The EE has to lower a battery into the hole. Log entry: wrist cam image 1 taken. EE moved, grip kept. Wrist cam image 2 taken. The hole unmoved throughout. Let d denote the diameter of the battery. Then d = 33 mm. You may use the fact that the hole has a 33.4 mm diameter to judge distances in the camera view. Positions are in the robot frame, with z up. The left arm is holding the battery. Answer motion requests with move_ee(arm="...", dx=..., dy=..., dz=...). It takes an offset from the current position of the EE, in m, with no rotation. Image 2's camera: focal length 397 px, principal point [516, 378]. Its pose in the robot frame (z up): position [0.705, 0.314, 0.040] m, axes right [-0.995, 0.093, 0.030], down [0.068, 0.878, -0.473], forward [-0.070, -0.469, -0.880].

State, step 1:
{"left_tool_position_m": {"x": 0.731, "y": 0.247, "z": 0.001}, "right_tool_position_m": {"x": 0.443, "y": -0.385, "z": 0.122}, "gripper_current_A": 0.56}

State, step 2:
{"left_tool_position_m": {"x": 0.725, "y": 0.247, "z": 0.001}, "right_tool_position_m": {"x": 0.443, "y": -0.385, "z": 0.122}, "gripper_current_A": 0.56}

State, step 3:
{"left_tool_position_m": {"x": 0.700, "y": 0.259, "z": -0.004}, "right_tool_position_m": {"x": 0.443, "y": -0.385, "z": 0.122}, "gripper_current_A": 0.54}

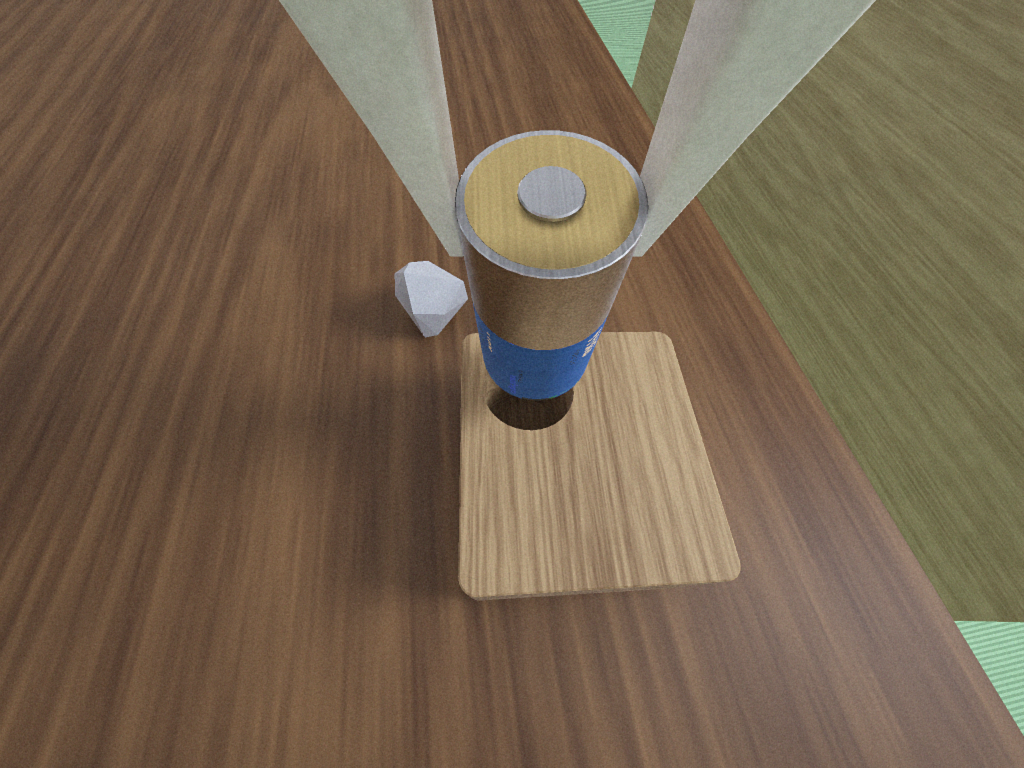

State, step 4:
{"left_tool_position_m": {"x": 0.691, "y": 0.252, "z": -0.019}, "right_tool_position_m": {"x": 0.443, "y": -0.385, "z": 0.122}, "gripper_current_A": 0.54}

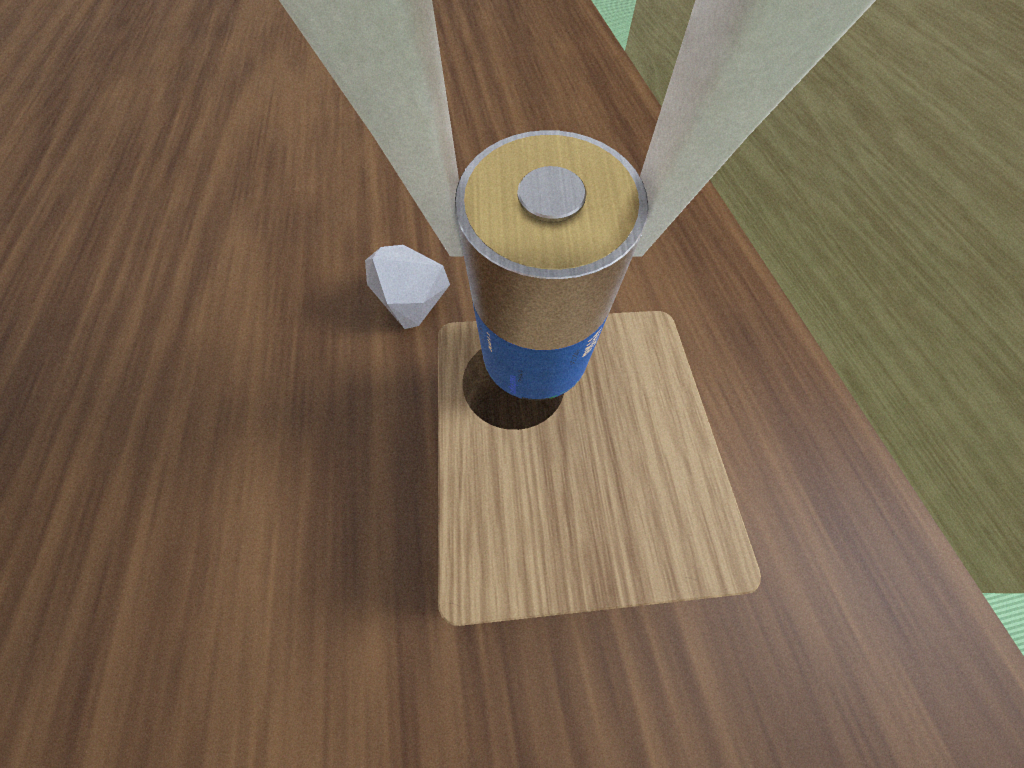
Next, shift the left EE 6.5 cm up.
move_ee(arm="left", dx=0.000, dy=0.000, dz=0.065)
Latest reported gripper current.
0.54 A
